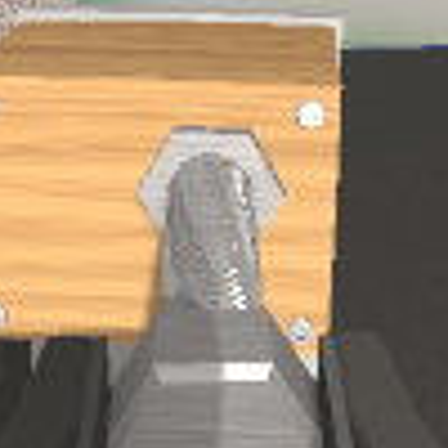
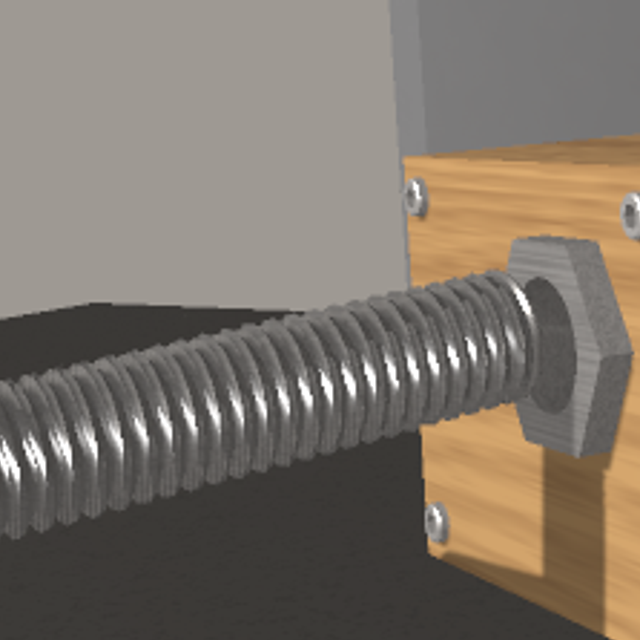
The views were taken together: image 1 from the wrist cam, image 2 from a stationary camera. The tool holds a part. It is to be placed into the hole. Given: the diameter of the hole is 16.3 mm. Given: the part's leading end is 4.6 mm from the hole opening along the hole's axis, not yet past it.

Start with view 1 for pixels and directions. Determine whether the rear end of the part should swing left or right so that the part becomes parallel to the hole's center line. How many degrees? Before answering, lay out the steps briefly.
Leading end at [210, 193]
50 mm back along its center line: [212, 325]
If it were straight, that would be at [183, 304]
The difference has a component of 33.9 px right
At about 6.78 px/mm, that's 33.9 / 6.78 = 5.0 mm
Its rear end leans asin(5.0 / 50) = 6° that way, so its leading end points left
Answer: 6° left
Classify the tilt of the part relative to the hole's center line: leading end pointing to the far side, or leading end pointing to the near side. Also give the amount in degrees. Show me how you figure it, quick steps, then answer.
If it were straight, the part would be seen about 20° from end-on
It's seen about 23° from end-on
Its rear end leans 23 - 20 = 3° to the far side, so its leading end points to the near side
Answer: 3° to the near side
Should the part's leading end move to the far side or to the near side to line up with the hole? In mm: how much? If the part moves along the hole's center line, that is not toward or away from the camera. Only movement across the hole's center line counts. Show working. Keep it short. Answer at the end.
View 1: leading end at [210, 193], hole at [210, 195]
View 2: leading end at [509, 333], hole at [544, 345]
Let g be the gap along the axis, d the offset away from view 1's camera, and s the offset to the right in view 1
s ≈ -0.2 mm
In view 1 it looks -0.4 mm out along the axis: 0.34 g + 0.94 d = -0.4
In view 2 it looks 3.9 mm out along the axis: 0.9 g + 0.16 d - 0.4 s = 3.9
Solving: g = 4.6 mm, d = -2.1 mm
Answer: 2.1 mm to the far side
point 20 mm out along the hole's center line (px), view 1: [201, 233]
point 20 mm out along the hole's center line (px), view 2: [386, 370]
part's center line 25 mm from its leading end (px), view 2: [313, 382]
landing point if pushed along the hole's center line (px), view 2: [544, 328]
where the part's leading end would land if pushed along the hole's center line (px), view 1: [211, 185]
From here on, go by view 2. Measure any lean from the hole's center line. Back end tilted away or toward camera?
toward
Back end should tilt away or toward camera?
away
